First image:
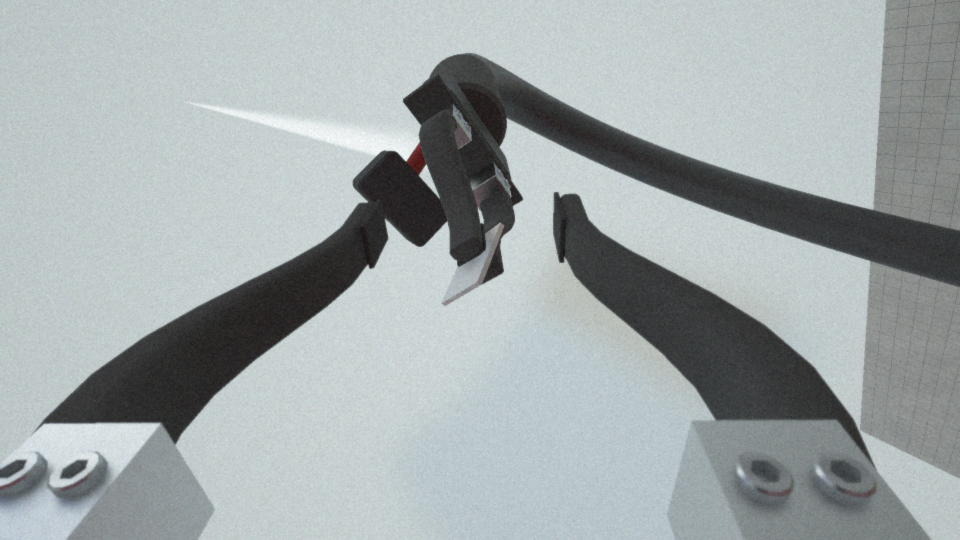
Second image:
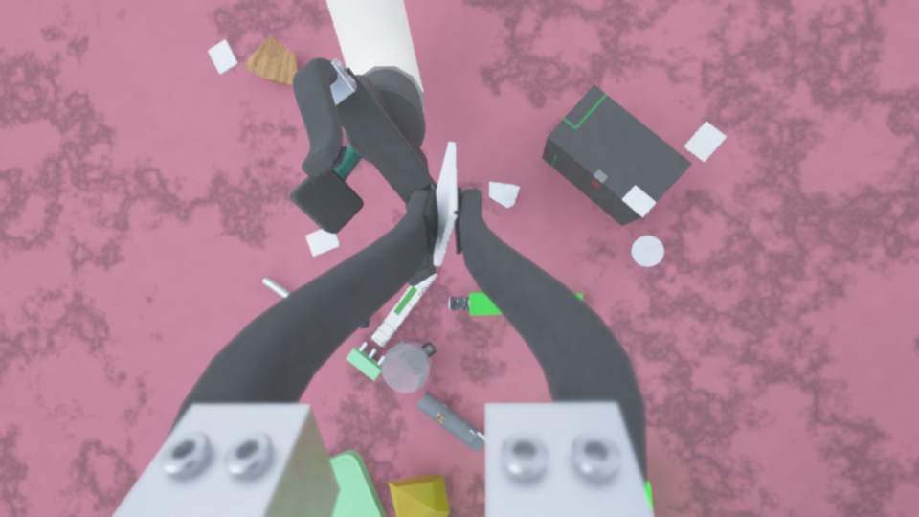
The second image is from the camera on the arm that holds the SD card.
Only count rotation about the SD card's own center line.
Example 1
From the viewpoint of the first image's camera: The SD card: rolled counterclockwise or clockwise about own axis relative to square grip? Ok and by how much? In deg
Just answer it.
17 degrees counterclockwise
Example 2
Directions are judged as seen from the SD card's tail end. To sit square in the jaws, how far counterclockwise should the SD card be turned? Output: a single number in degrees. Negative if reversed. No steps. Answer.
17
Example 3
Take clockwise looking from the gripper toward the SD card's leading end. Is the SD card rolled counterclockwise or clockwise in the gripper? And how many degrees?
17 degrees clockwise
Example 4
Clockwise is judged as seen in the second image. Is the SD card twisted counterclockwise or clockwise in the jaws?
clockwise
